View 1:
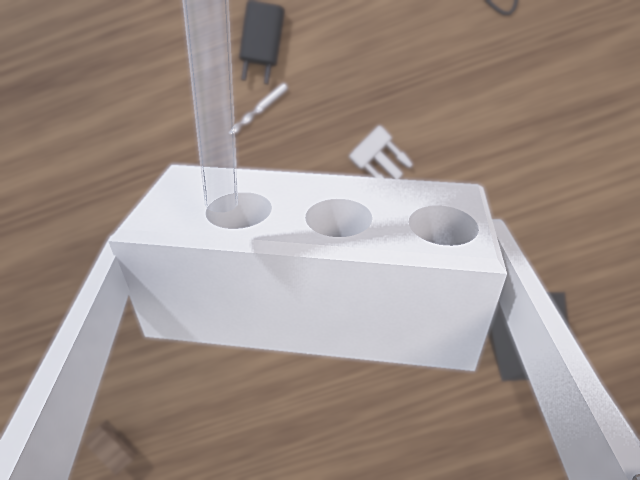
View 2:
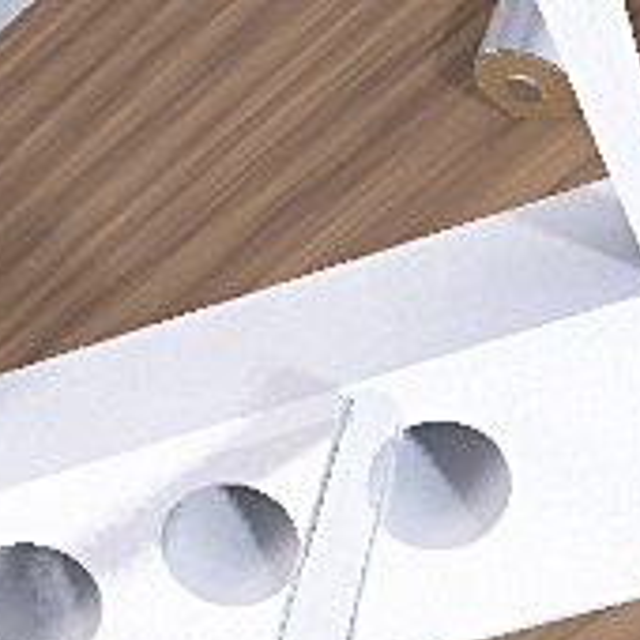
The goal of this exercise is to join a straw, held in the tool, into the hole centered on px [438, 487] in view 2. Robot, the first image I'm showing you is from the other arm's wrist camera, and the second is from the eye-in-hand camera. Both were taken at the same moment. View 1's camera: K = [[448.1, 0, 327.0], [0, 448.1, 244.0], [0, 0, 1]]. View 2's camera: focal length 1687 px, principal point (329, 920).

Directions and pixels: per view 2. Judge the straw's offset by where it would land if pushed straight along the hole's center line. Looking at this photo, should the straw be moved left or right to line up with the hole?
It should be moved right.
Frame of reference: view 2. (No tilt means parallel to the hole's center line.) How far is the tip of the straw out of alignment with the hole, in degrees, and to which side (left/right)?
5.9 degrees, right
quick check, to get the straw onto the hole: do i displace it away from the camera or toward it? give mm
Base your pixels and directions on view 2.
away from the camera, 14 mm
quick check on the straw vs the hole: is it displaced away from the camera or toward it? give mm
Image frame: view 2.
toward the camera, 14 mm
